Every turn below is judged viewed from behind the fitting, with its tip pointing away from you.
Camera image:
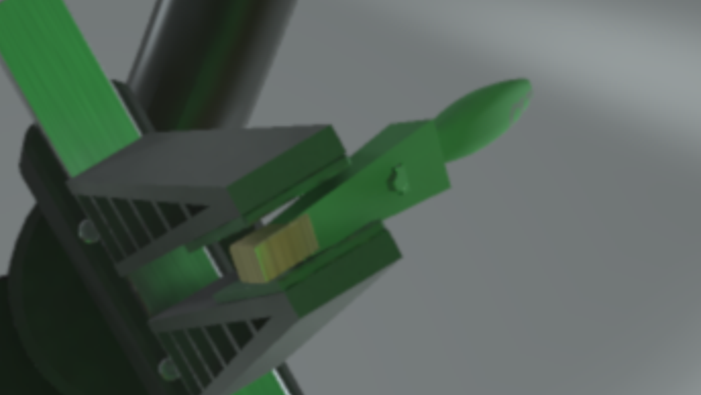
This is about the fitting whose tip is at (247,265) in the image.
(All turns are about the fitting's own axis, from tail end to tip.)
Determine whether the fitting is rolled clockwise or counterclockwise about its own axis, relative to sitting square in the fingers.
counterclockwise
